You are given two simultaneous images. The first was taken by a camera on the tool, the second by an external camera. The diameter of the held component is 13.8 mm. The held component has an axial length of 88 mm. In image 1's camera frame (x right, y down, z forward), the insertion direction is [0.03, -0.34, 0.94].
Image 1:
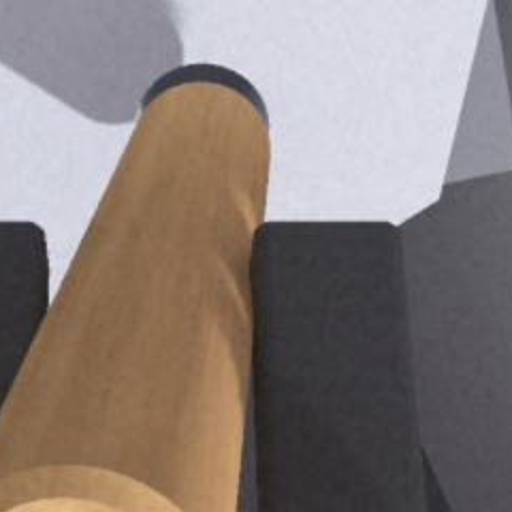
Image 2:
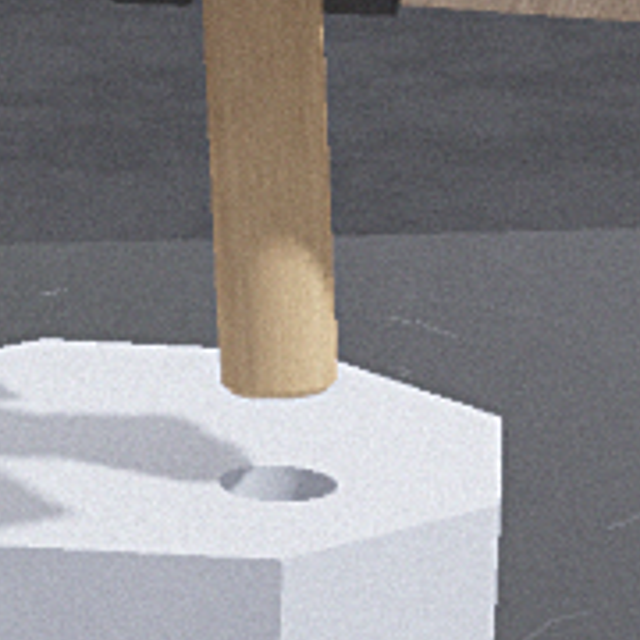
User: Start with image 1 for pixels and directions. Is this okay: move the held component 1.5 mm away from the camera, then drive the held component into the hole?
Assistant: Not yet. Swing the held component's back end 4° right and 5° away from the camera, pivoting on its leading end. Then make that move, and push it straight in.
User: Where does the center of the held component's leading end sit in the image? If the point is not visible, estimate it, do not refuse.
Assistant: [201, 148]
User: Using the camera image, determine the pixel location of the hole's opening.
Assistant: [202, 127]
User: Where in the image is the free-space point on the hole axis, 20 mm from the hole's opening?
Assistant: [202, 193]
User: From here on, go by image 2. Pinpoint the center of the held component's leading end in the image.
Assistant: [279, 389]
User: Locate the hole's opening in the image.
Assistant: [278, 483]
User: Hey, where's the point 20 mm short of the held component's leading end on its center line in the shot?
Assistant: [272, 222]
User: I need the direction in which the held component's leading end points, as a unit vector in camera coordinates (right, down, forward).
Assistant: [0.02, 0.96, 0.27]
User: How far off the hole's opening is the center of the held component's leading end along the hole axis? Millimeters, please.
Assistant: 11.2 mm
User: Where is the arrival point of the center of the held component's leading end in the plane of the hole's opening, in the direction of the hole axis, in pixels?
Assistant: [276, 479]
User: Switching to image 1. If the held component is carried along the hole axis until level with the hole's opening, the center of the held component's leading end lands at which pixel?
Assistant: [201, 114]
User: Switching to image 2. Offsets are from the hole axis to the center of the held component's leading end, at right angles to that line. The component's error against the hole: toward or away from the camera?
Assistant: Away
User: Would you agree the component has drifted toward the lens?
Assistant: No
